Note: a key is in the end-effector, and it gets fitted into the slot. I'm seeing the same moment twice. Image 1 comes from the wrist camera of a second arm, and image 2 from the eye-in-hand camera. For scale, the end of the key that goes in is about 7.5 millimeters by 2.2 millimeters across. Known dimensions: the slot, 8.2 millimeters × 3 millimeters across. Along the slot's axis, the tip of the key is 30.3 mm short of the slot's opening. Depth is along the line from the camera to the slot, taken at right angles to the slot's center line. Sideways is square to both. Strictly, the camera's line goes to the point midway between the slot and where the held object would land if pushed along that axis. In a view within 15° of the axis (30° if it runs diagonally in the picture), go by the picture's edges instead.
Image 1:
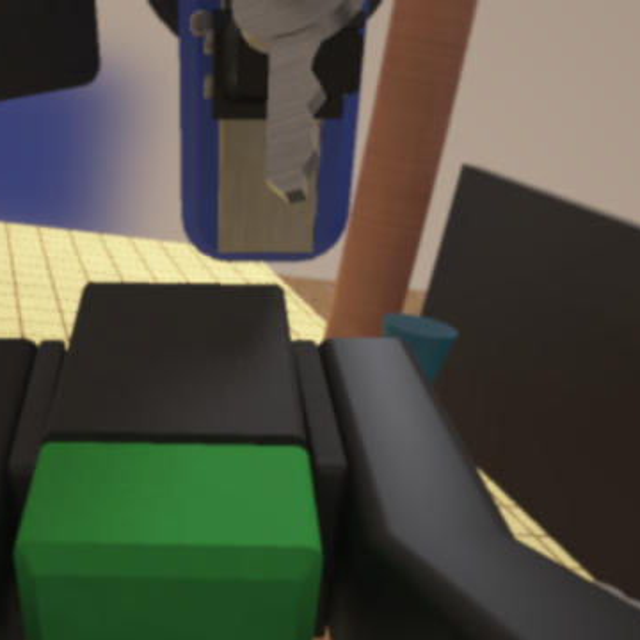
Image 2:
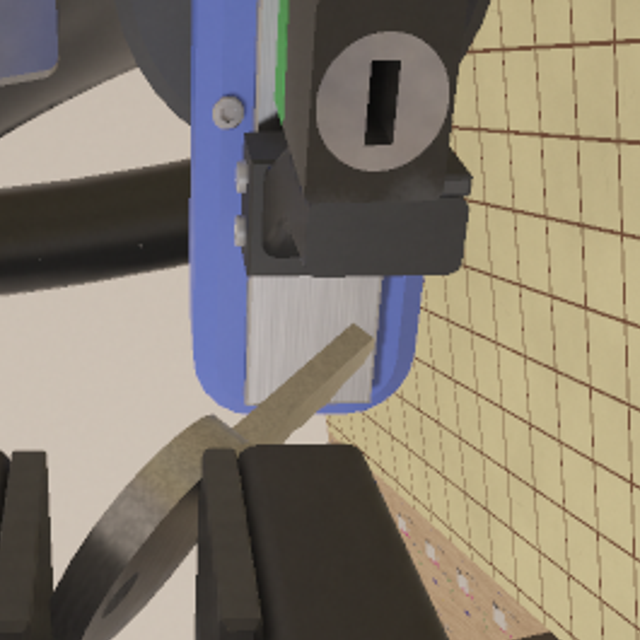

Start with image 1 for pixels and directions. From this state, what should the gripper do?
Swing the key's tail end 5° to the left and 32° further from the camera, pivoting on its leading end. Roll it 25° anticlockwise, as seen from its tail end. Shift the key 13.7 mm to the left and 3.9 mm further from the camera. Then push it straight in.

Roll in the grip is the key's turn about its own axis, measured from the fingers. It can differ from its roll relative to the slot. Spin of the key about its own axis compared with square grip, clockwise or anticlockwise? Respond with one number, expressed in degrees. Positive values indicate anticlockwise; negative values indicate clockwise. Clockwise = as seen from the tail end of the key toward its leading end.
-24
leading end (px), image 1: [295, 196]
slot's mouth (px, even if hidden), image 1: [183, 349]
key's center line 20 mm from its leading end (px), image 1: [298, 71]
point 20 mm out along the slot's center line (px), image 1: [187, 268]
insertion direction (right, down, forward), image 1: [-0.03, 0.59, -0.80]
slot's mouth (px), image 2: [382, 103]
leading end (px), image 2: [358, 349]
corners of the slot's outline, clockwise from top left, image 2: [371, 60], [401, 59], [392, 144], [363, 145]
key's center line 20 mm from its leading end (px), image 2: [249, 447]
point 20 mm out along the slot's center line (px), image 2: [415, 161]
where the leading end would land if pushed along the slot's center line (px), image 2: [320, 233]
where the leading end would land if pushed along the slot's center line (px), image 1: [317, 303]

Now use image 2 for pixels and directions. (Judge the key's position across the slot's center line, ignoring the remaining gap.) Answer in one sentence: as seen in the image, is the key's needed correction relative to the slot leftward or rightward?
Its needed correction is rightward.

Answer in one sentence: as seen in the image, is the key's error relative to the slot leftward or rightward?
Its error is leftward.
